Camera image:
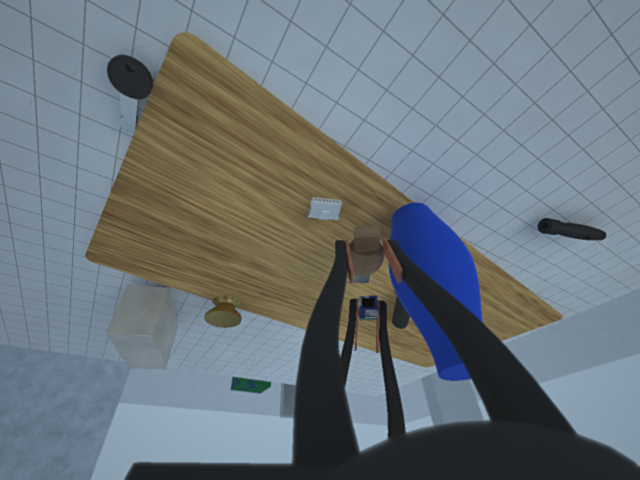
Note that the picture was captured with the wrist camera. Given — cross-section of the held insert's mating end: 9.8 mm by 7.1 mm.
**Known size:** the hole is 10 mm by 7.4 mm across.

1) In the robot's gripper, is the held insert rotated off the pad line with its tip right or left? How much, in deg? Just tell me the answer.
2 degrees right

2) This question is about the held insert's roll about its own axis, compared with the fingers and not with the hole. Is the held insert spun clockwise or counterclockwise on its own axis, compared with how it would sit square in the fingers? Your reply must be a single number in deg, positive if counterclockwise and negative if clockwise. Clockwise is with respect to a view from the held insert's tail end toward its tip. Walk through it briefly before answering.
Across its tip, its midline runs from (353, 278) to (367, 278)
Square in the fingers, that would run from (353, 278) to (367, 278)
So it's rolled about 0°
=> 0

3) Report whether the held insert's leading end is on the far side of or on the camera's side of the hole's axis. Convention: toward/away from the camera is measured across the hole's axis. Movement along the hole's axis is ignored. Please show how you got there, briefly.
Tip at (360, 278), hole at (368, 302)
Gap along the axis ≈ 26.8 mm
Pushed straight in, it lands at (359, 294)
Its miss has a component of 6.9 px away from the camera
Scale that way ≈ 1.27 px/mm
Offset = 6.9 / 1.27 = 5.4 mm
=> Far side

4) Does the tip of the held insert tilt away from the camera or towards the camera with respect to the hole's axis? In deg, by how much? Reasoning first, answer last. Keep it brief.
If it were straight, the held insert would be seen about 26° from end-on
It's seen about 25° from end-on
Its tail end leans 26 - 25 = 1° towards the camera, so its tip points away from the camera
=> 1 degree away

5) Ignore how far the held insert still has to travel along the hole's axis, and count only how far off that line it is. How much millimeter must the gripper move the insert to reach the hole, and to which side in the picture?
6.7 mm to the right

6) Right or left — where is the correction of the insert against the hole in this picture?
Right

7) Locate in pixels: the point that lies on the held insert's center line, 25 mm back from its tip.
(363, 260)

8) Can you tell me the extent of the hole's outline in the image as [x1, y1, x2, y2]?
[361, 297, 375, 307]

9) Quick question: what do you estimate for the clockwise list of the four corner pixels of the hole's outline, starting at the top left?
(361, 297), (375, 297), (375, 307), (361, 307)

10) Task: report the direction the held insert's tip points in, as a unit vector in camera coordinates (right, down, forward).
[0.06, 0.53, 0.85]

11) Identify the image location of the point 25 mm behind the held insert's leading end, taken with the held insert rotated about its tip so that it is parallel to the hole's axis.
(361, 259)

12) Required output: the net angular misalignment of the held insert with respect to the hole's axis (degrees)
3
